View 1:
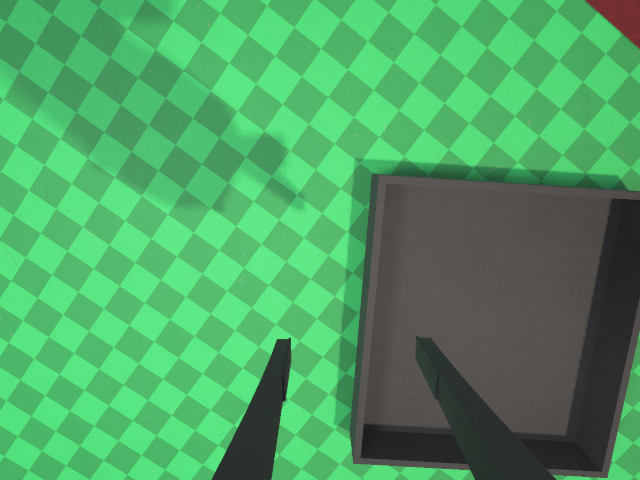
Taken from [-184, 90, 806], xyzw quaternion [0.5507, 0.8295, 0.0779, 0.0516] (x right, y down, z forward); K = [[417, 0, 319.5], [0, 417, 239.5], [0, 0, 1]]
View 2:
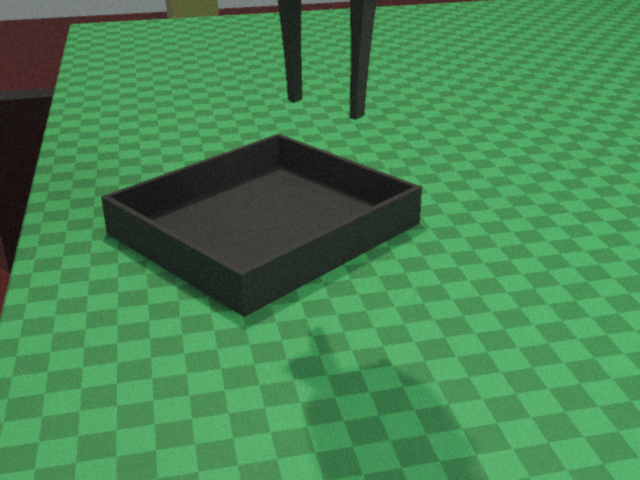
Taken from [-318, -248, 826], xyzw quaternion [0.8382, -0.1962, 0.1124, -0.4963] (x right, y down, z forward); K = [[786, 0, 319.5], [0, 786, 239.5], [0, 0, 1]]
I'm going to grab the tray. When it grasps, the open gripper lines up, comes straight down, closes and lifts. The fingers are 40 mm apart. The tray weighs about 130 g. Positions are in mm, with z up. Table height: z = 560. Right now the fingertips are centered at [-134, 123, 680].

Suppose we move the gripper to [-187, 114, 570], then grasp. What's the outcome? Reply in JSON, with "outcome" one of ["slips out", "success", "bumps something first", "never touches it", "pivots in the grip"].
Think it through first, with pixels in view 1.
Open fingertips: [324, 174] and [396, 173]
Their height above the table: 10 mm
Way in: a finger hits the tray at [403, 181].
Answer: {"outcome": "bumps something first"}
